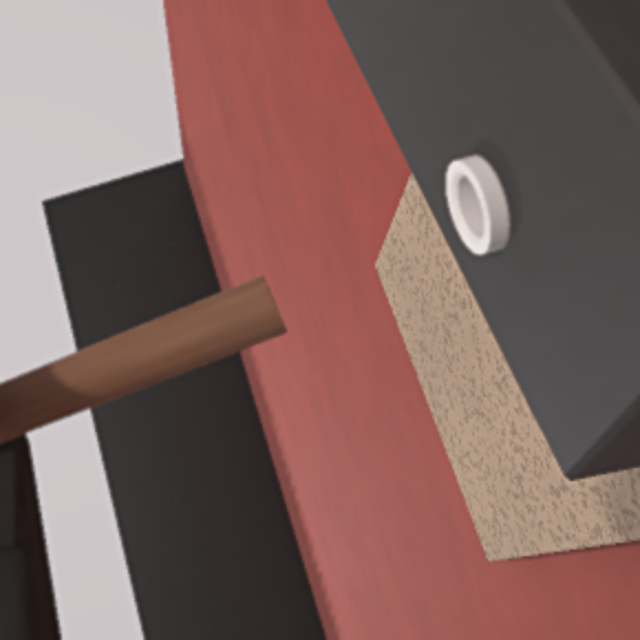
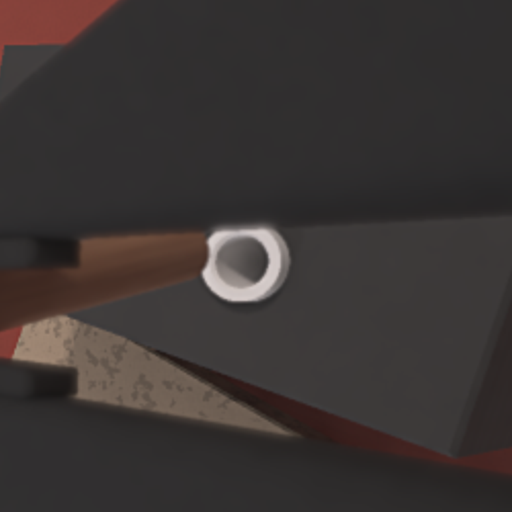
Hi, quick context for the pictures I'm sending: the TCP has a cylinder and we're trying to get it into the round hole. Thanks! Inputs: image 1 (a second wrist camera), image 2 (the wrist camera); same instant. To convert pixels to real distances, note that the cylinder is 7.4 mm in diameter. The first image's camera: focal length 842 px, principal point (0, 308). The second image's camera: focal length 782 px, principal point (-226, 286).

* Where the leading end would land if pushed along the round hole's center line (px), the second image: (293, 257)
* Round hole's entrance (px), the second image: (239, 261)
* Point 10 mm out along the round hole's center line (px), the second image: (197, 259)
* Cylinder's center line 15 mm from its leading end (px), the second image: (99, 270)
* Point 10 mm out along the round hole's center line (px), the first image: (381, 231)
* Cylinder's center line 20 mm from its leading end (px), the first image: (121, 365)

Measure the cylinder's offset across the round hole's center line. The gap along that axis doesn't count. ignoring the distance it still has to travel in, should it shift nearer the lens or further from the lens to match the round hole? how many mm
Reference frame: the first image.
further from the lens, 5.4 mm

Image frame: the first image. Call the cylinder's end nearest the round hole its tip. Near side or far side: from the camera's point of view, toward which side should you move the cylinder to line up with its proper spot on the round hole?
Far side
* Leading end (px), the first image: (275, 303)
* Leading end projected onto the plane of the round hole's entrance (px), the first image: (496, 246)
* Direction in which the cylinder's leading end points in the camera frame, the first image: [0.87, -0.38, -0.30]
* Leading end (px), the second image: (180, 250)

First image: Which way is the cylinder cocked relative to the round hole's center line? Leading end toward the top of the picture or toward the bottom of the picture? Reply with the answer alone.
Up

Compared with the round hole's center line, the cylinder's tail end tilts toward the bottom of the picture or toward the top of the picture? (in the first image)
Down
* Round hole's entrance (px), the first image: (467, 207)

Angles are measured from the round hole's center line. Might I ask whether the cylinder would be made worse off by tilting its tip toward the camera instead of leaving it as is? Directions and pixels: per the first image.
Yes

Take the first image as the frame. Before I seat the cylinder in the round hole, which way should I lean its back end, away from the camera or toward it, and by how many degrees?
Toward the camera, by 7 degrees.
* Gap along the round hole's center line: 25.0 mm

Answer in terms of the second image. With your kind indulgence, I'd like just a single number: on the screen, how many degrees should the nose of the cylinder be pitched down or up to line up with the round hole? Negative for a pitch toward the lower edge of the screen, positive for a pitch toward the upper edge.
-11°

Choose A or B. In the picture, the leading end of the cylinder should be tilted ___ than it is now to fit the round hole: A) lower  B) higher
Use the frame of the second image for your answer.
A
